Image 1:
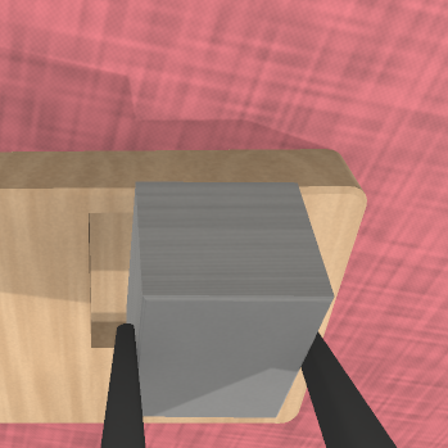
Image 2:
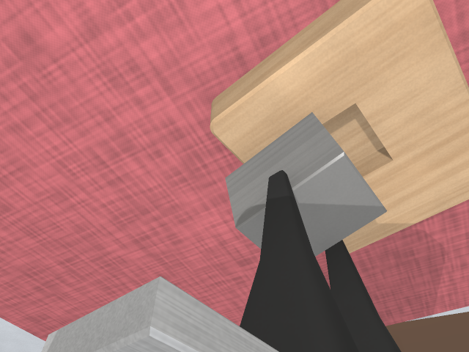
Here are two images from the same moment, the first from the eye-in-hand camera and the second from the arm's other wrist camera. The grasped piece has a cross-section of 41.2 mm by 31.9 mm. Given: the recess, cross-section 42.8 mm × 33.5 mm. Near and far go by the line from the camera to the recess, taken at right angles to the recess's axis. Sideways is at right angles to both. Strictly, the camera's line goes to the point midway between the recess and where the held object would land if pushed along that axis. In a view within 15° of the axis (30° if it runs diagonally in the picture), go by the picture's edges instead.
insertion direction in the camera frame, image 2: [-0.02, -0.64, 0.77]
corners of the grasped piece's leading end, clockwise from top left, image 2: (227, 177), (311, 113), (348, 165), (271, 218)

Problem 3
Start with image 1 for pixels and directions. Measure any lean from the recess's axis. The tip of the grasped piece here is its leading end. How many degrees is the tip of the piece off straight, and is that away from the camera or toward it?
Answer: 9°, toward the camera

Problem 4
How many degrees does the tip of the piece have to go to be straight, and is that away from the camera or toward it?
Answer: 9°, away from the camera

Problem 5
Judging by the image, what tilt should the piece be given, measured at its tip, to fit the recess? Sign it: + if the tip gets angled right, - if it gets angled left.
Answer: -2°

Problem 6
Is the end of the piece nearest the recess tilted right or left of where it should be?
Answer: right
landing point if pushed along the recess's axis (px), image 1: (199, 242)

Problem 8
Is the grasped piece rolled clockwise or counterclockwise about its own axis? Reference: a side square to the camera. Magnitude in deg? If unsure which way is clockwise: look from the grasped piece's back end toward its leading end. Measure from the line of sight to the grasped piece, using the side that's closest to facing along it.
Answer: 14° clockwise
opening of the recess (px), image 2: (326, 162)
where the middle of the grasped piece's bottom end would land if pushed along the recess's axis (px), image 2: (288, 165)
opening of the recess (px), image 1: (159, 286)
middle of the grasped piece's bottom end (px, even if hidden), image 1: (201, 251)
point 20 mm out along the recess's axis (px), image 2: (338, 195)
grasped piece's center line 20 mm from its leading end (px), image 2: (304, 201)
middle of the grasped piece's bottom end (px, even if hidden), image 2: (289, 171)
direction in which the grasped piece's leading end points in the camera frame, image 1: [0.01, -0.76, 0.65]
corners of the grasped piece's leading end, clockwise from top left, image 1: (138, 182), (292, 183), (252, 307), (128, 306)

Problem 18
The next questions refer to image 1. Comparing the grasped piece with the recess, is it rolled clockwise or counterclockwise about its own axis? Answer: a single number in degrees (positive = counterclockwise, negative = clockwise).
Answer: -1
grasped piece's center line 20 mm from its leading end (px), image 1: (212, 323)

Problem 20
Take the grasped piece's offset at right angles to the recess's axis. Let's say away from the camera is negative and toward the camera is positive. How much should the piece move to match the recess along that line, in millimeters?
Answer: -11.1 mm

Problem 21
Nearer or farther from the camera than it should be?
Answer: nearer
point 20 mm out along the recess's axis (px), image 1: (165, 346)

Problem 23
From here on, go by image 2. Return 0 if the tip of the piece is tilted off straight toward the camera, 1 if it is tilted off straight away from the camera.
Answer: 1

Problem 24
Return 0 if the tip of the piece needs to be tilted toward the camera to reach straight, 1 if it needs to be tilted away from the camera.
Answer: 0
